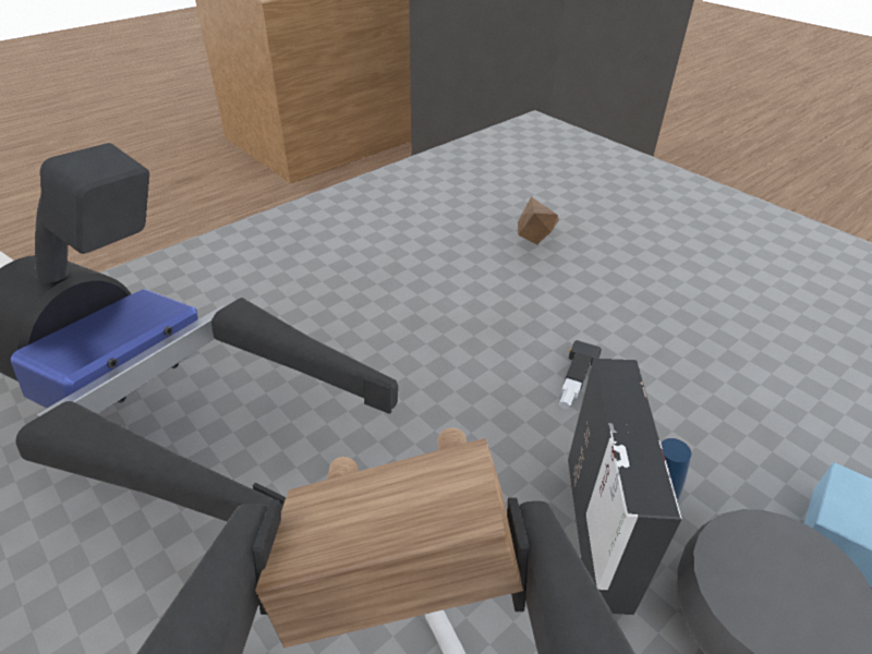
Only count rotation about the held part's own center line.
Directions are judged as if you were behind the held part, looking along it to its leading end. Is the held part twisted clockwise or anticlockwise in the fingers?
anticlockwise
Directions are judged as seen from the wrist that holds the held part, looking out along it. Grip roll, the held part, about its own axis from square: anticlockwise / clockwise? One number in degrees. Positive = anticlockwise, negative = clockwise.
16
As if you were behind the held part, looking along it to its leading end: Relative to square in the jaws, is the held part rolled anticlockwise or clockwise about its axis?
anticlockwise
